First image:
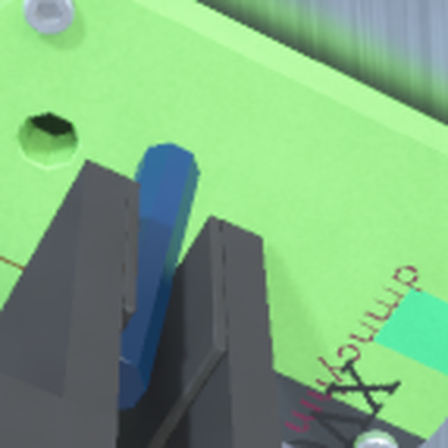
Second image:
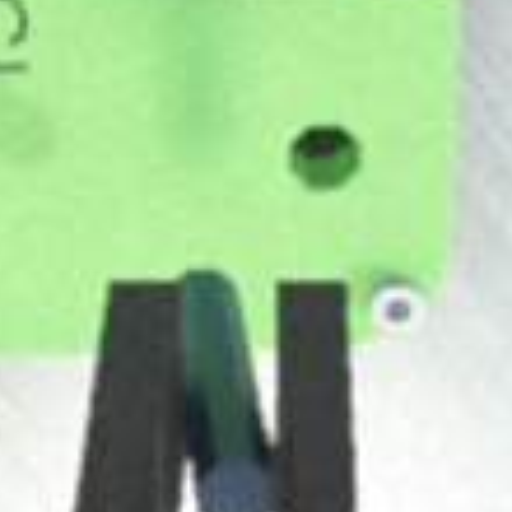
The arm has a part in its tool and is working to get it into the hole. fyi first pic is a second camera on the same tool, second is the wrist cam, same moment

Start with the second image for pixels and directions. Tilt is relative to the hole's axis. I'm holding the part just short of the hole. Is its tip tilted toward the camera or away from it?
Away from the camera.

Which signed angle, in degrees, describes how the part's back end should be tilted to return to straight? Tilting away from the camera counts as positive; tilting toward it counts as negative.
+4°

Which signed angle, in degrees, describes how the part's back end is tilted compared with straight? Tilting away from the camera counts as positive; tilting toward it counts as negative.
-4°

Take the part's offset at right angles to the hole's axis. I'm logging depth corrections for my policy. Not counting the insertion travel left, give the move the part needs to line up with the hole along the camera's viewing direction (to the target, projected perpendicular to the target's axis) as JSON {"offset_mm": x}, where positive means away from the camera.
{"offset_mm": -9.3}

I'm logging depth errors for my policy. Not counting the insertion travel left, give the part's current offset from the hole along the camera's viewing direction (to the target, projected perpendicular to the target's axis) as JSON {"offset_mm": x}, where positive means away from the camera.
{"offset_mm": 9.3}

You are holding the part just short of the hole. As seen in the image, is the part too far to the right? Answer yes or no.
No

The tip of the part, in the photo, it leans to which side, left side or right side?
left

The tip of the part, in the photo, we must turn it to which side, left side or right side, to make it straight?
right

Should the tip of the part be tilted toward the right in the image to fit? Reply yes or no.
yes
